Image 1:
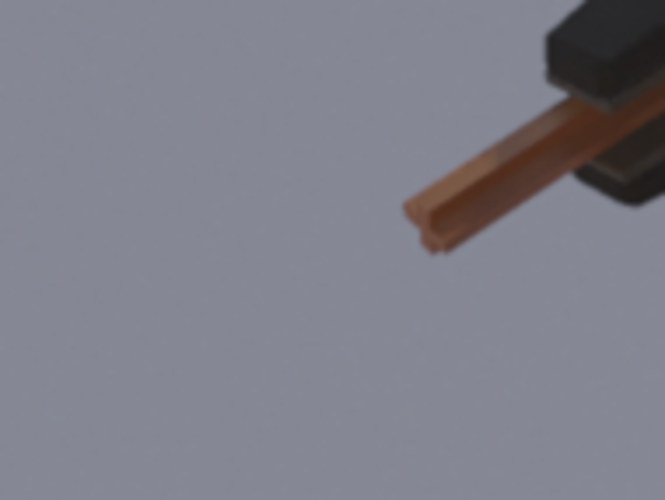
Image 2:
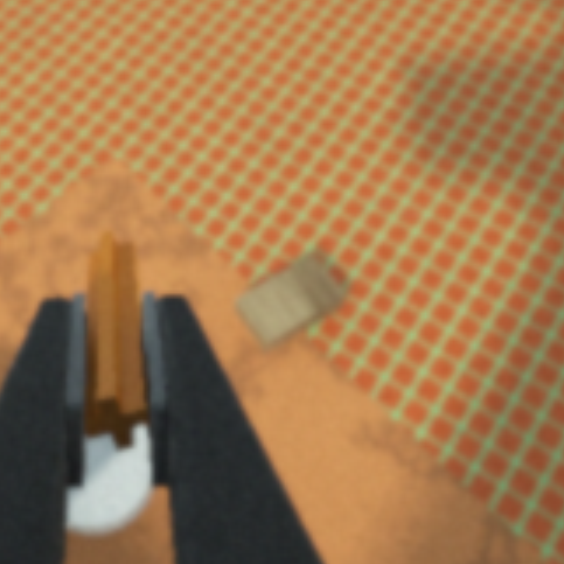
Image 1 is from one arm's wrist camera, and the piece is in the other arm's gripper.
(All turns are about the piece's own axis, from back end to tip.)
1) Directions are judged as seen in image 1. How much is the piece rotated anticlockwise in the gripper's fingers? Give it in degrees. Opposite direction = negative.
-17

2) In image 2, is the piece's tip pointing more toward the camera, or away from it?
Away

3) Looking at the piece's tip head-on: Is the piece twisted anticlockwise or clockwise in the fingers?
Clockwise
